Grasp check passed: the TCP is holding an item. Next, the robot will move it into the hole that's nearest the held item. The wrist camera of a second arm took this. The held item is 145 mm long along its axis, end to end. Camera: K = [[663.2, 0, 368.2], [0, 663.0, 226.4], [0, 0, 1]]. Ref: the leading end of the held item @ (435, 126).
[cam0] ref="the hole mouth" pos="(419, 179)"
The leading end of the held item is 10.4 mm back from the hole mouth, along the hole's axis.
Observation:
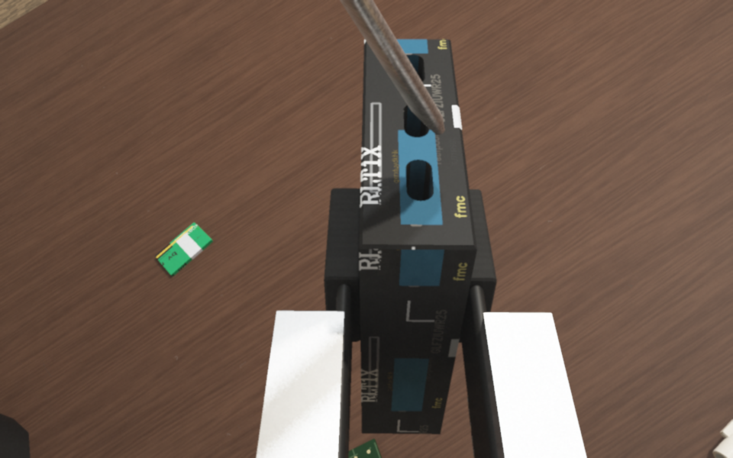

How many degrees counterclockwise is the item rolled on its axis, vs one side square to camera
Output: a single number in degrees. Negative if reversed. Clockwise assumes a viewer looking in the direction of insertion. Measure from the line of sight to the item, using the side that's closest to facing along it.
11

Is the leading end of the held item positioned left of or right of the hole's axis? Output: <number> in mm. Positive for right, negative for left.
2

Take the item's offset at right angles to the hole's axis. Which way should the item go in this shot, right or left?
It should go left.

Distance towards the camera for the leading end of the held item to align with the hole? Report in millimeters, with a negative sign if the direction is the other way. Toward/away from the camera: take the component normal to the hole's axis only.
4

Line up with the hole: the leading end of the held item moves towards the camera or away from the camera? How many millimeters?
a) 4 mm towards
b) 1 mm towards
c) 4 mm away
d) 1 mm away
a

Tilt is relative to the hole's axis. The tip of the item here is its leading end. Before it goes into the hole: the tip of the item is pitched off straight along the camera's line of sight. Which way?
Away from the lens

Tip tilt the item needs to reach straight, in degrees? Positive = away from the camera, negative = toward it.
-6°

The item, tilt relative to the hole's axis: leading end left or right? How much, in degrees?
Right, 28 degrees

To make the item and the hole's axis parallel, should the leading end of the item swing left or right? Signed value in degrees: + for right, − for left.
-28

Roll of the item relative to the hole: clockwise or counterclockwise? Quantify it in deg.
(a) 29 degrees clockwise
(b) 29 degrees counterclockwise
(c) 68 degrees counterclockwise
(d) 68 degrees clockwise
b

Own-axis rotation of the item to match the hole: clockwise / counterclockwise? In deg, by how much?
Clockwise, 29 degrees
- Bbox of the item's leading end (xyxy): [425, 118, 444, 135]
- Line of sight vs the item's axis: 50 degrees
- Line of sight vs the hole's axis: 45 degrees
